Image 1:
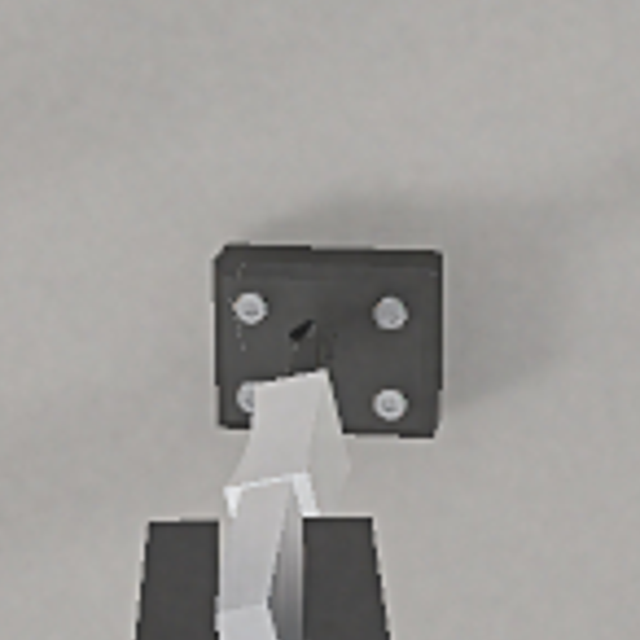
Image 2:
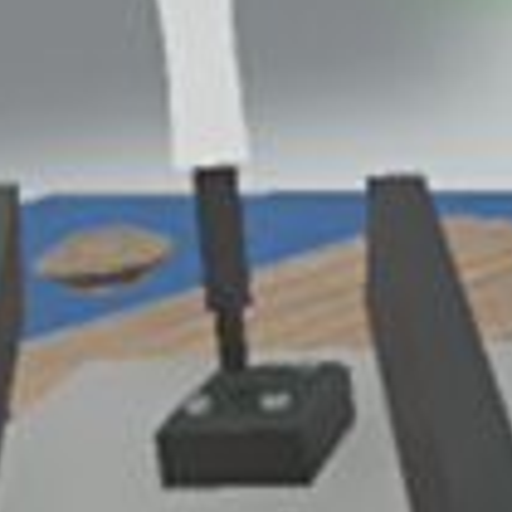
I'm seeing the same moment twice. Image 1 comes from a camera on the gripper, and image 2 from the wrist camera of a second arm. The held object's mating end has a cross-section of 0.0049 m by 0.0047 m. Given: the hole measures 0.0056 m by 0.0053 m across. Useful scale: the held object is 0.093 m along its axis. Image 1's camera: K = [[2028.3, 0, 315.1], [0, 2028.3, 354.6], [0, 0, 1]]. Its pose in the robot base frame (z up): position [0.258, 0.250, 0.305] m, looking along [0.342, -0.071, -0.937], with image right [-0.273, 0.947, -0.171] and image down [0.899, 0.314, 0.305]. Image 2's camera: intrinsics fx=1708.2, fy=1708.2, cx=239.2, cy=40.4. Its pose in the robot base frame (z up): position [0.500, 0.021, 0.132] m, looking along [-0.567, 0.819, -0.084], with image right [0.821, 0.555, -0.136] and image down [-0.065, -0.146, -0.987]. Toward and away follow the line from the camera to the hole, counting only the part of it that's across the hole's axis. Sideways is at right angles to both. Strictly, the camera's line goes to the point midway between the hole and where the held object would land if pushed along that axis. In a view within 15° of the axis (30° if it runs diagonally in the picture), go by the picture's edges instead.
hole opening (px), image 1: (309, 340)
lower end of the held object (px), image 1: (319, 342)
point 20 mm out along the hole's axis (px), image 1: (280, 389)
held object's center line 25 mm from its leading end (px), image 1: (306, 406)
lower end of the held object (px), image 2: (235, 367)
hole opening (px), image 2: (240, 392)
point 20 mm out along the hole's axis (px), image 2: (222, 266)
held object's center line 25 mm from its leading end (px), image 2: (218, 207)
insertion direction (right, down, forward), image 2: [0.14, 0.99, 0.08]
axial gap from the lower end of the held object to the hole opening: 3.4 mm
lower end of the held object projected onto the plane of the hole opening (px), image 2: (238, 388)
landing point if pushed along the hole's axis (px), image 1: (324, 334)

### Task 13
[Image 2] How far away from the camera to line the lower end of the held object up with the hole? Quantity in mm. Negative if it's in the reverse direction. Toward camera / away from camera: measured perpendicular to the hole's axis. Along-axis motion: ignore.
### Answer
-2.1

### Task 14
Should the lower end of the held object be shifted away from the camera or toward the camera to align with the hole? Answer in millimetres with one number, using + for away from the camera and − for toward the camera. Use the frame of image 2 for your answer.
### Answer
-2.1

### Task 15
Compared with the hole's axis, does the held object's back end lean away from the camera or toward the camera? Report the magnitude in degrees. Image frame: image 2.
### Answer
away, 6°

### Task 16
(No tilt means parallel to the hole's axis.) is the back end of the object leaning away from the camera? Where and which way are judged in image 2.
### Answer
yes

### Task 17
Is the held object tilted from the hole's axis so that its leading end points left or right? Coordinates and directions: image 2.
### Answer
left

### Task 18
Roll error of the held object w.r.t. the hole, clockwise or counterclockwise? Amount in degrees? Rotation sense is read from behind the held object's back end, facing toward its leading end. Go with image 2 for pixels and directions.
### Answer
Can't tell exactly from this view: probably between 1° counterclockwise and 29° counterclockwise. A closer look or another angle would help.
